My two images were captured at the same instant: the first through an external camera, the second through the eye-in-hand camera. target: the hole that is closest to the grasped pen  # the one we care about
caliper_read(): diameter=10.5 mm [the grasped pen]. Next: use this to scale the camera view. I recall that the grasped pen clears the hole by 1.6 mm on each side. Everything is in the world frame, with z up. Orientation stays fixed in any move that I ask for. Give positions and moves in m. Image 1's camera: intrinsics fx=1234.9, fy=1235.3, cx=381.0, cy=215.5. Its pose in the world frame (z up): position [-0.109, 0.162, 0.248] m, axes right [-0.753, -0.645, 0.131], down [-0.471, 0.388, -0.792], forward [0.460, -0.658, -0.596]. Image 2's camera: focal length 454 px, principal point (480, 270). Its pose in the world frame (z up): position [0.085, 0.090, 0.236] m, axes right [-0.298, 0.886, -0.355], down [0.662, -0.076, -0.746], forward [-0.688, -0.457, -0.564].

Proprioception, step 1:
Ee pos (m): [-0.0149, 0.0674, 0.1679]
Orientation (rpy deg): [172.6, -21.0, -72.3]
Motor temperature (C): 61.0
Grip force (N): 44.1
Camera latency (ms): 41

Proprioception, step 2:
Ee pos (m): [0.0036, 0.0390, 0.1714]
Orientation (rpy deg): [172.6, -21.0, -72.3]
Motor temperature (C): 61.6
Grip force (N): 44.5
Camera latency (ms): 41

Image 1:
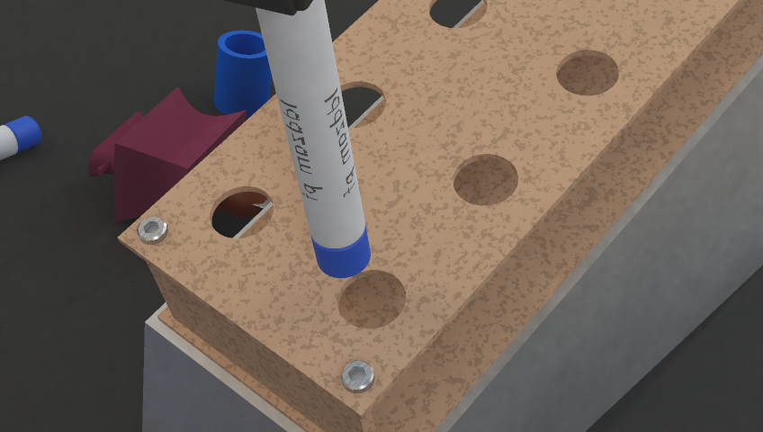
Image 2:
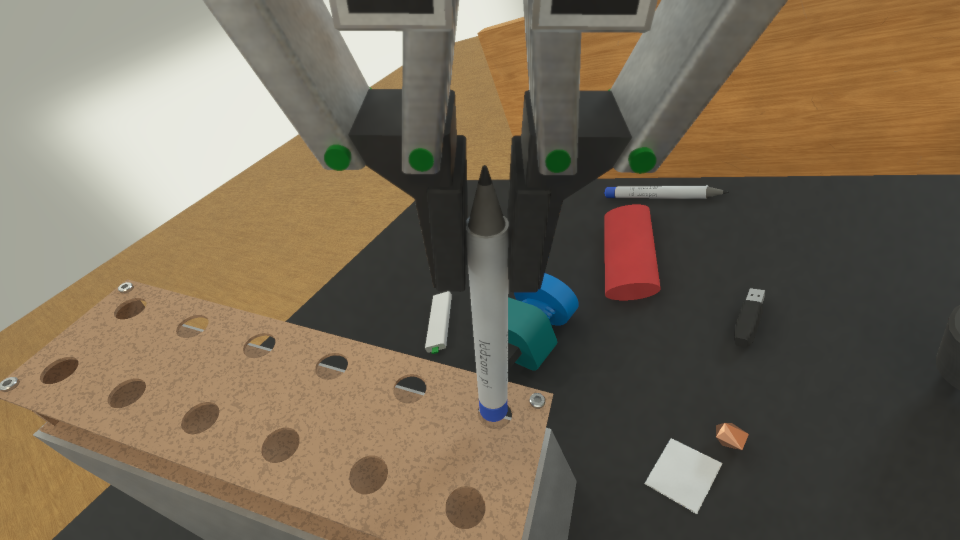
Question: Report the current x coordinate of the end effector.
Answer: 0.0036

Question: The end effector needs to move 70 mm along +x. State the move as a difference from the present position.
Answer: [0.0700, 0.0000, 0.0000]

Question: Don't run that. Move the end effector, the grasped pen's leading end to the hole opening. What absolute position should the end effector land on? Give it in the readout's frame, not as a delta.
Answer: [-0.0012, 0.0346, 0.1619]
